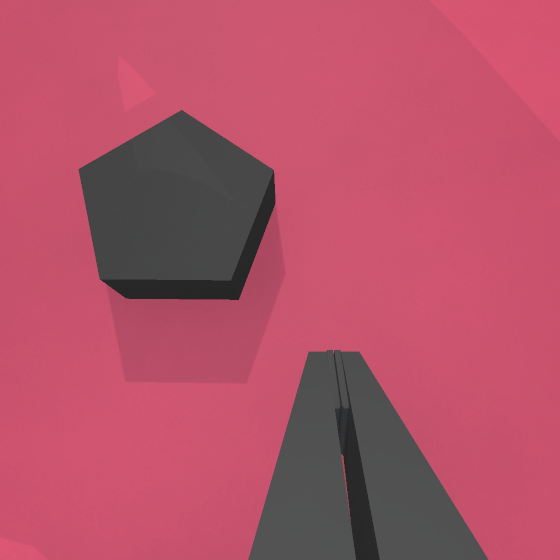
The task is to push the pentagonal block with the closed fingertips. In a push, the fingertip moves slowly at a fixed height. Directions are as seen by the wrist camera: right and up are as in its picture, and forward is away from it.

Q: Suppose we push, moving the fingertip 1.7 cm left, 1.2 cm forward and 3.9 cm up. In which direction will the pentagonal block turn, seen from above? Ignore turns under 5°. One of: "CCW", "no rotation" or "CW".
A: CCW

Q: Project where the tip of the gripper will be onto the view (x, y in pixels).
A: [257, 207]

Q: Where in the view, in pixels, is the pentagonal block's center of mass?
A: [181, 214]

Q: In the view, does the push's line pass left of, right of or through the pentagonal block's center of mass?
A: Right of it
